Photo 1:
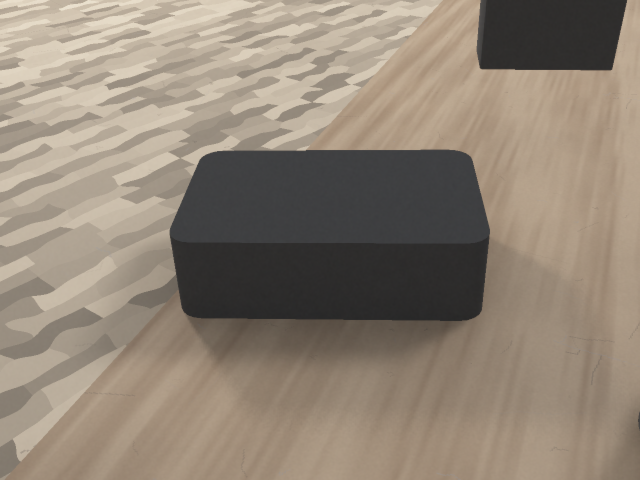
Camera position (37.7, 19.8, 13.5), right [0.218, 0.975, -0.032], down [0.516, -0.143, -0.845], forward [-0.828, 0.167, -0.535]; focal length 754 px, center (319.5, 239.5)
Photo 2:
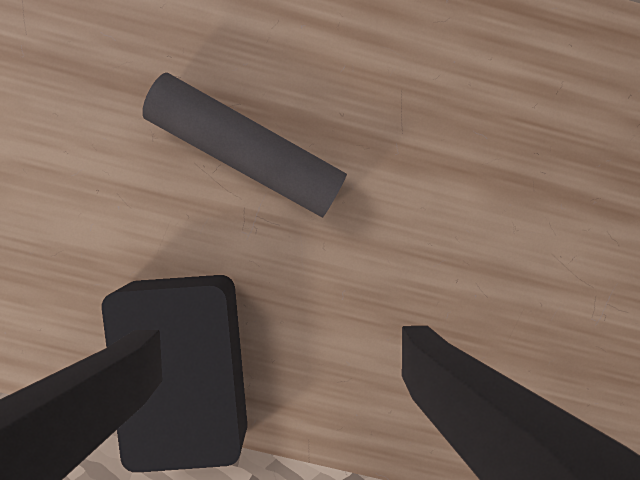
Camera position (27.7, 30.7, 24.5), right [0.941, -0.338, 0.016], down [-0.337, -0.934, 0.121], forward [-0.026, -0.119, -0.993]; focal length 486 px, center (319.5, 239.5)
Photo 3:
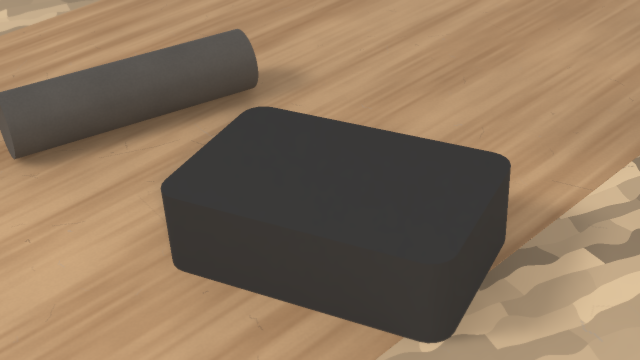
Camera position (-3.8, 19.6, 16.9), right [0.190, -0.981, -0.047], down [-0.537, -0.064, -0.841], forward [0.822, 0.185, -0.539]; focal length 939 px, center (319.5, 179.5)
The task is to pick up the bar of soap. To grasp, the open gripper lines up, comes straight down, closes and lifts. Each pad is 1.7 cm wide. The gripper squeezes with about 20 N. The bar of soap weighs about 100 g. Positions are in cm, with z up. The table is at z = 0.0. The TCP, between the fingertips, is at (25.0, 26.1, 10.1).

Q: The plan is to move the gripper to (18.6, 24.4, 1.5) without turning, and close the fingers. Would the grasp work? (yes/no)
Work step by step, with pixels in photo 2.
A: Open fingertips: (105, 366) and (257, 363)
Their height above the table: 1.5 cm
Way in: clear.
The fingers overlap it by 1.1 cm from their tips.
Width at the pads: 5.7 cm
Once gripped, the pads press on it head-on.
Weight: about 100 g
Center of mass: (179, 370), 0.3 cm horizontally from the middle of where it's gripped
The pads can hold that.
Answer: yes

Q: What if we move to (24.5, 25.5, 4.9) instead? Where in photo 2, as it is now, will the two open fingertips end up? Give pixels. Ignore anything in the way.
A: (192, 327) and (371, 324)

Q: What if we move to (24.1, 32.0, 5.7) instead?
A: (114, 181) and (308, 178)

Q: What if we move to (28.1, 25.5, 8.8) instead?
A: (267, 327) and (490, 323)

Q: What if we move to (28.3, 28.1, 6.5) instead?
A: (252, 243) and (451, 240)
